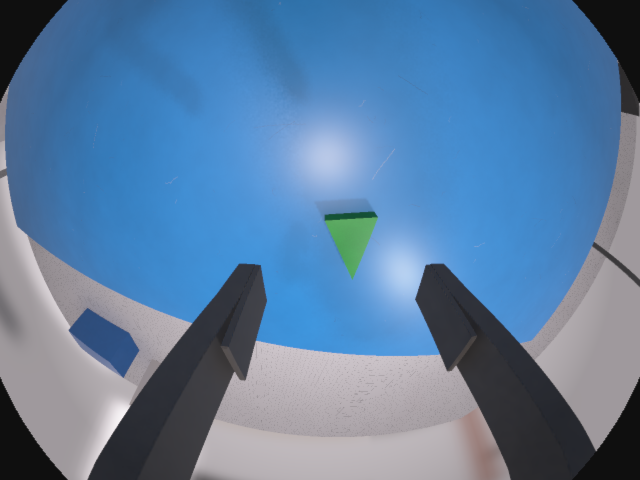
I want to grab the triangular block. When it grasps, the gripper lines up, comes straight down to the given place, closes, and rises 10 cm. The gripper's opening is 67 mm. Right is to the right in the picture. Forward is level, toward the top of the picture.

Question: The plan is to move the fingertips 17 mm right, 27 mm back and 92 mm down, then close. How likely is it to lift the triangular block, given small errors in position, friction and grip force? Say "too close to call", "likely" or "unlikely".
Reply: too close to call

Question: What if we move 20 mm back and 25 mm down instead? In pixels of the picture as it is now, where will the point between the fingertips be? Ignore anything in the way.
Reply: (338, 285)

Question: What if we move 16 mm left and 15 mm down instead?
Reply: (307, 265)
